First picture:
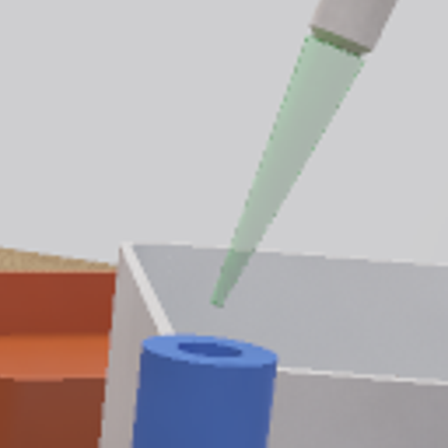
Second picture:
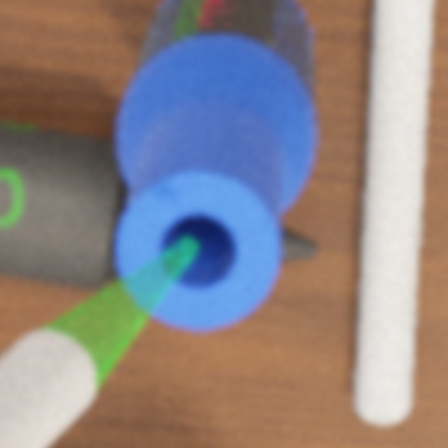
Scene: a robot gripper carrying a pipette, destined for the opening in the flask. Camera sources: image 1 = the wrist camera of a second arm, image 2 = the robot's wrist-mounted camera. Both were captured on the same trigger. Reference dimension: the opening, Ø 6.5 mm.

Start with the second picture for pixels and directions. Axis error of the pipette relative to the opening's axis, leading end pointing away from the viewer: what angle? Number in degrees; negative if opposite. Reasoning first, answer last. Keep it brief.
Leading end at (190, 245)
30 mm back along its center line: (40, 386)
If it were straight, that would be at (170, 360)
The difference has a component of 53.0 px away from the viewer
At about 13.8 px/mm, that's 53.0 / 13.8 = 3.8 mm
Its back end leans asin(3.8 / 30) = 7° that way, so its leading end points toward the viewer
Answer: -7
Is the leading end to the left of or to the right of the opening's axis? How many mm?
0.7 mm left
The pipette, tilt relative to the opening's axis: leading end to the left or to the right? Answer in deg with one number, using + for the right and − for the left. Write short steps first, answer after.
Leading end at (190, 245)
30 mm back along its center line: (40, 386)
If it were straight, that would be at (170, 360)
The difference has a component of 125.3 px to the left
At about 14.57 px/mm, that's 125.3 / 14.57 = 8.6 mm
Its back end leans asin(8.6 / 30) = 17° that way, so its leading end points to the right
Answer: 17
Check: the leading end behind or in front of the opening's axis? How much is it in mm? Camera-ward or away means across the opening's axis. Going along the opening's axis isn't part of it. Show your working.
The second picture: leading end at (190, 245), opening at (198, 251)
The first picture: leading end at (215, 304), opening at (209, 349)
Let g be the gap along the axis, d the offset away from the second picture's camera, and s the offset to the right in the second picture
s ≈ -0.7 mm
In the second picture it looks -0.4 mm out along the axis: 0.27 g + 0.96 d + 0.01 s = -0.4
In the first picture it looks 4.4 mm out along the axis: 0.98 g + 0.2 d + 0.07 s = 4.4
Solving: g = 4.9 mm, d = -1.8 mm
Answer: 1.8 mm in front
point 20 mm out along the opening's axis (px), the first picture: (231, 149)
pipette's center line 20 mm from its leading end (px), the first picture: (304, 115)
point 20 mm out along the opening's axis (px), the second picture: (186, 322)
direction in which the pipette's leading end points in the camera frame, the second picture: [0.31, -0.32, 0.89]
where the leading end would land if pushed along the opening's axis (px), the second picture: (193, 230)
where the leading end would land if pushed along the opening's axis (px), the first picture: (210, 353)
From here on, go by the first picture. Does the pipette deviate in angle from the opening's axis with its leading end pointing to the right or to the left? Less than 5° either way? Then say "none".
left
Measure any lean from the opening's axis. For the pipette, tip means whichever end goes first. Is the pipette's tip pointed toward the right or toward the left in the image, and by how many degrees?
Toward the left, 18°
